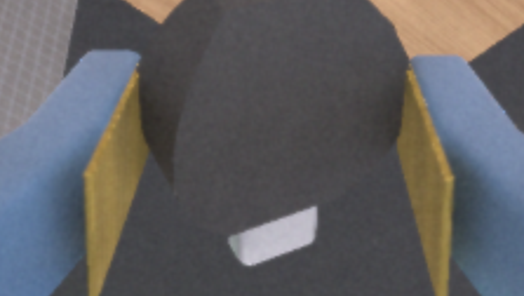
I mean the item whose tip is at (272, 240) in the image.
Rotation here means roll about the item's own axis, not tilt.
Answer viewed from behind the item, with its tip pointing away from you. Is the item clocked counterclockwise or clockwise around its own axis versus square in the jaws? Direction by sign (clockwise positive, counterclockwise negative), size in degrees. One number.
-27

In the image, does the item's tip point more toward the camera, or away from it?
away

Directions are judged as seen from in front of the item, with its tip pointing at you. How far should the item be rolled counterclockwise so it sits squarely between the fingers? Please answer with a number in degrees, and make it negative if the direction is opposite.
+27
